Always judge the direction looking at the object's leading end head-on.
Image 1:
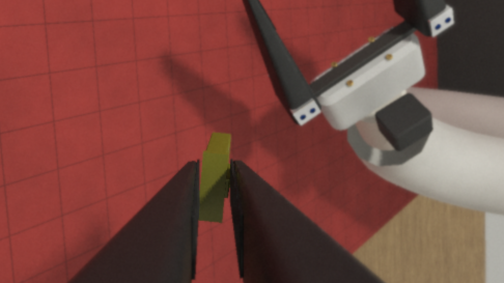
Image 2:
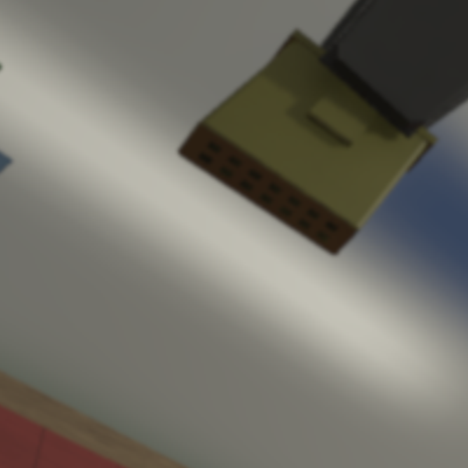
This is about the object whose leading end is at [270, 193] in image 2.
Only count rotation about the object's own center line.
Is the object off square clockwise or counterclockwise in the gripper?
counterclockwise
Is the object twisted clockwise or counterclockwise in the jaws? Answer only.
counterclockwise
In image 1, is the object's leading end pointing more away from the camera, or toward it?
away
